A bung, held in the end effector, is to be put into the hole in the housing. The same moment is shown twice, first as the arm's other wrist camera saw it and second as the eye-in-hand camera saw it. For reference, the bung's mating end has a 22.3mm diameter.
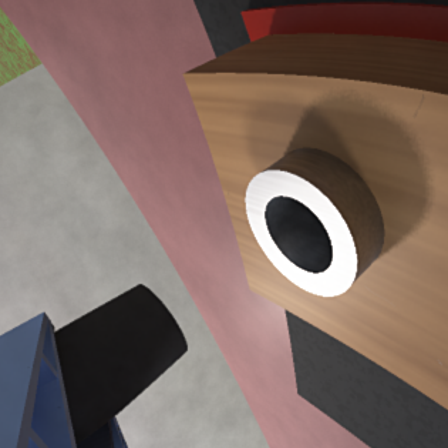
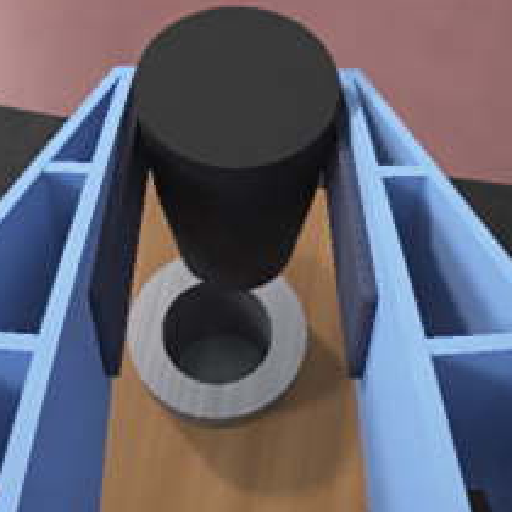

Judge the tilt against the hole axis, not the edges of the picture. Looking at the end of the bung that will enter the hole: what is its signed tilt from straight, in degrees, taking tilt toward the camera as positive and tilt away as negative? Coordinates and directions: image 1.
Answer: 2.6°

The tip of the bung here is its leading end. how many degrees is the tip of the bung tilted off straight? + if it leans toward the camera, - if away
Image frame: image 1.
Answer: +2.6°

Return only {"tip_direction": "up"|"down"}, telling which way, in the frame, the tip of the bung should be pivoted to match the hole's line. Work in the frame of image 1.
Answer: {"tip_direction": "up"}

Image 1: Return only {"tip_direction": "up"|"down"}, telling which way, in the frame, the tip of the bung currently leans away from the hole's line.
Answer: {"tip_direction": "down"}
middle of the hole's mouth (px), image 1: (297, 235)
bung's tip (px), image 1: (162, 318)
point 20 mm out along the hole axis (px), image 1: (245, 279)
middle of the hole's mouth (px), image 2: (217, 331)
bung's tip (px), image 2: (236, 238)
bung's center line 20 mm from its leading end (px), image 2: (236, 171)
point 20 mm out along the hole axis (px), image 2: (214, 300)
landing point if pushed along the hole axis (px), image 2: (236, 320)
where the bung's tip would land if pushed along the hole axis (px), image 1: (286, 220)
